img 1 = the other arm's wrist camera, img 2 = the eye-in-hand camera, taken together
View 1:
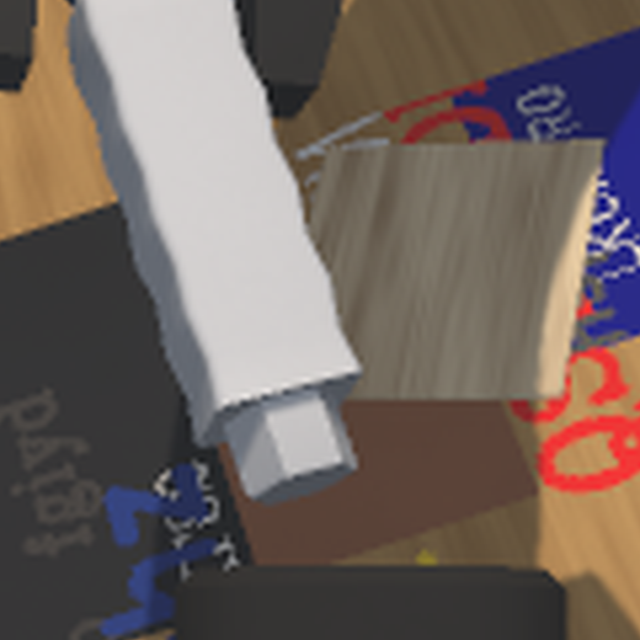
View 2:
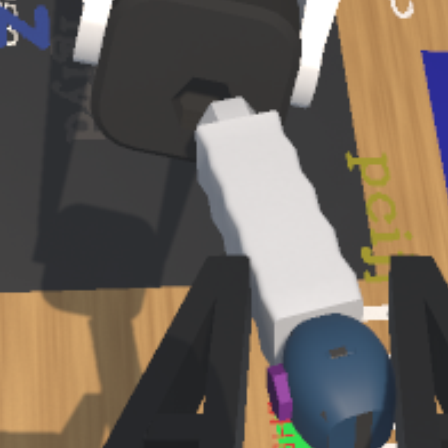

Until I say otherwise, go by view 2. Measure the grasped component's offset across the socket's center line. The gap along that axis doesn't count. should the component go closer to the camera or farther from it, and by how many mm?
farther from the camera, 1.5 mm
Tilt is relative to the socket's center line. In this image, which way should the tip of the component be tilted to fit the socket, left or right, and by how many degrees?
Right, 17 degrees
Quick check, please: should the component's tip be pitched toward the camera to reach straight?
No
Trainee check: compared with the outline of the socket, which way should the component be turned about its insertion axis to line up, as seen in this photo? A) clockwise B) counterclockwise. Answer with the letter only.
A
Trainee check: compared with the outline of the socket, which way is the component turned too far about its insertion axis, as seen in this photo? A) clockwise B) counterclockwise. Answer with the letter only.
B
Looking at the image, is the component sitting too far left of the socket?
No
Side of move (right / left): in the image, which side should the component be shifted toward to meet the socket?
Left
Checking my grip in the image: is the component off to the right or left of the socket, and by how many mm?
Right, 3.1 mm
